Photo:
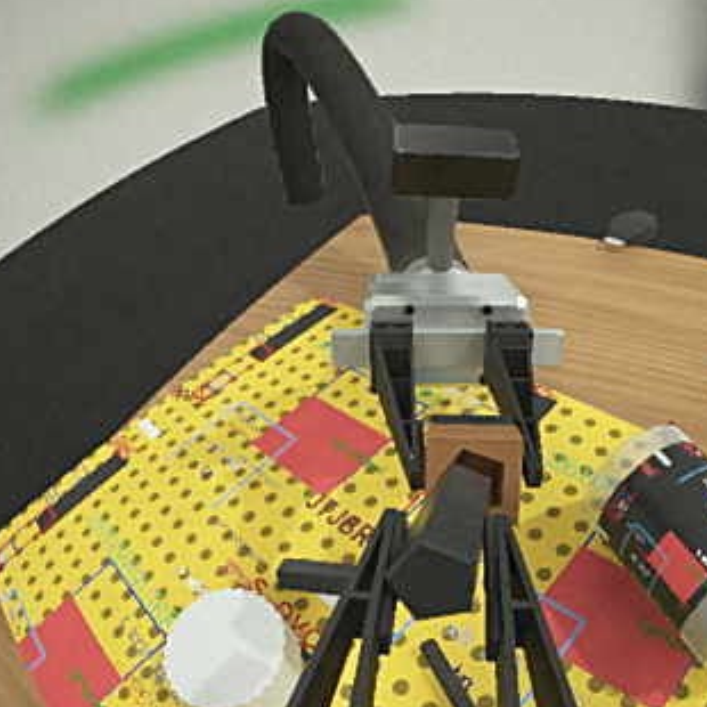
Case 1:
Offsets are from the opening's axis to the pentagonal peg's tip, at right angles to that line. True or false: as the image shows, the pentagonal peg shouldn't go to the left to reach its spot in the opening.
True

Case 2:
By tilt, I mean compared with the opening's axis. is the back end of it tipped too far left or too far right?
left

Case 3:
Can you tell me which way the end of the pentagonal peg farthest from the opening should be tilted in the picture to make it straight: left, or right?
Right

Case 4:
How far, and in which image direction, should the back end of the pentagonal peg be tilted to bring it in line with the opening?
6° to the right
